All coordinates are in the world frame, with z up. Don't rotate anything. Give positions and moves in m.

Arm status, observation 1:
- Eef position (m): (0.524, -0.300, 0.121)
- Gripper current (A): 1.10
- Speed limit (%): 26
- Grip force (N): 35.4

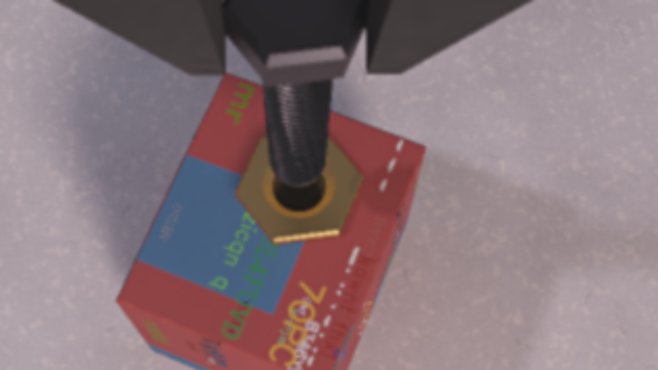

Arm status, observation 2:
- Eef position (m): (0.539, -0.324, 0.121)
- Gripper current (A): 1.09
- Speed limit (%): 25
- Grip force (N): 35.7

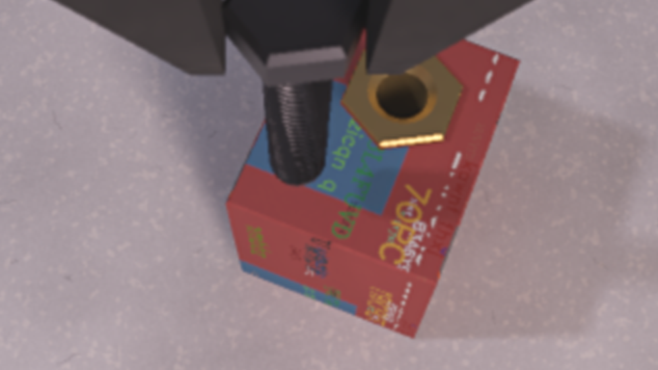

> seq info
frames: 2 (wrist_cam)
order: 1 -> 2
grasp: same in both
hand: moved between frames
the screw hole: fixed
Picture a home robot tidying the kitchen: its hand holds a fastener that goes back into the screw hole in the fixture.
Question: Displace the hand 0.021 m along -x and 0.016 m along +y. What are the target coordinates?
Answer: (0.518, -0.308, 0.121)

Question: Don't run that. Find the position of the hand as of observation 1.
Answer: (0.524, -0.300, 0.121)
